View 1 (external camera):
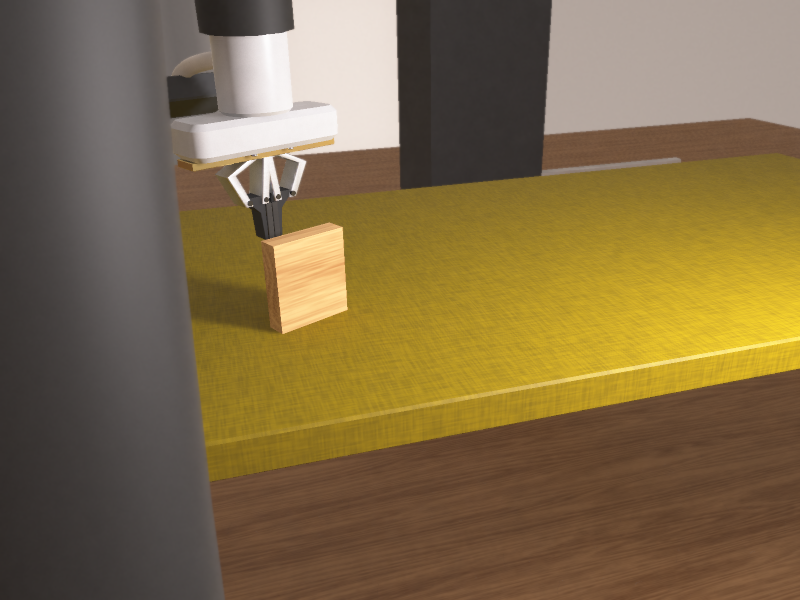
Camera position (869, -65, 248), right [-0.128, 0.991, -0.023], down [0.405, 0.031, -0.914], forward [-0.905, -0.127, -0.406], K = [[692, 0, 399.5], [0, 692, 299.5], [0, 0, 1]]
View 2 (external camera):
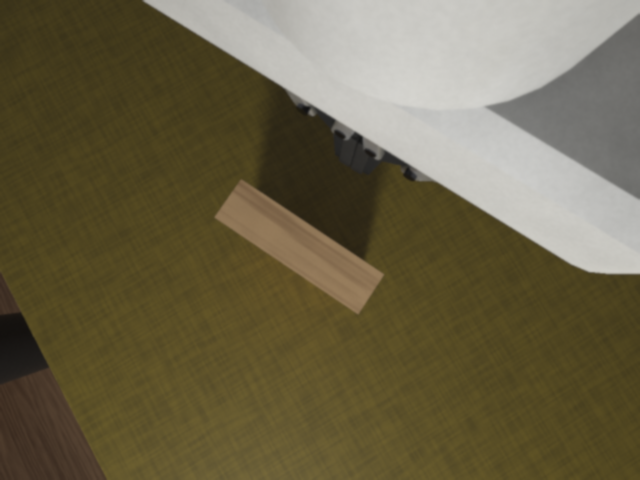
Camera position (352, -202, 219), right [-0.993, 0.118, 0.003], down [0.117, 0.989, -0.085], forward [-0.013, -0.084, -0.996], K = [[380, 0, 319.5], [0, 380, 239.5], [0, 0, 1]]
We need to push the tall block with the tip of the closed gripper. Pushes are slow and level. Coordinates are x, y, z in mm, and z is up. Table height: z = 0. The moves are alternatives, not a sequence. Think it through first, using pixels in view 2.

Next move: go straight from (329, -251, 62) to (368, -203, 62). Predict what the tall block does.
Center of mass: (302, 251)
Path: (360, 150) to (280, 275)
The push is 62 mm up, and the edge of the base is 9 mm past the center of mass.
Tipping takes table friction over about 0.1, and most tables have more.
Answer: It starts to tip over.

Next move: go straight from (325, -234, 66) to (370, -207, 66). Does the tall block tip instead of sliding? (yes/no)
Center of mass: (302, 251)
Path: (376, 187) to (273, 267)
The push is 66 mm up, and the edge of the base is 10 mm past the center of mass.
Tipping takes table friction over about 0.2, and most tables have more.
Answer: yes
